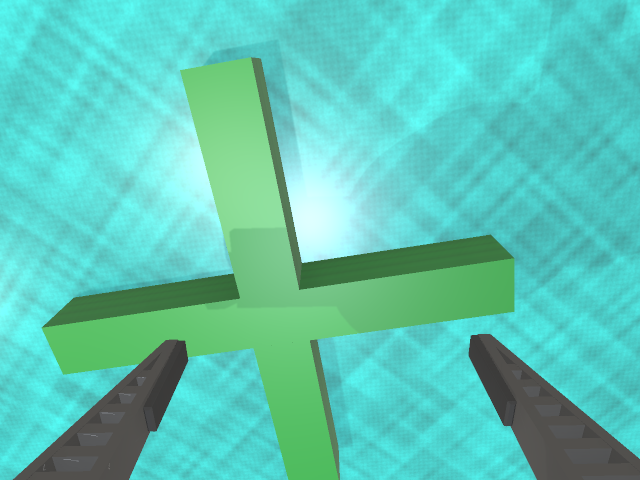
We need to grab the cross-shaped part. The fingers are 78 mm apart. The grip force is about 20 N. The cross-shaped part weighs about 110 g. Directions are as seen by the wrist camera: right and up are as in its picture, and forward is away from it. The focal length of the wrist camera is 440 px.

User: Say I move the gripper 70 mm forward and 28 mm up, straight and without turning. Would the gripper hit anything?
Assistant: Yes.

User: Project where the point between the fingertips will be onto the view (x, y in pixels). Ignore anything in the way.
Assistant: (325, 244)

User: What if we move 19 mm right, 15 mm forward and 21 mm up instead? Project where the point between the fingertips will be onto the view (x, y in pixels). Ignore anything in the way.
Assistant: (388, 267)

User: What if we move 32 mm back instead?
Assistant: (330, 386)
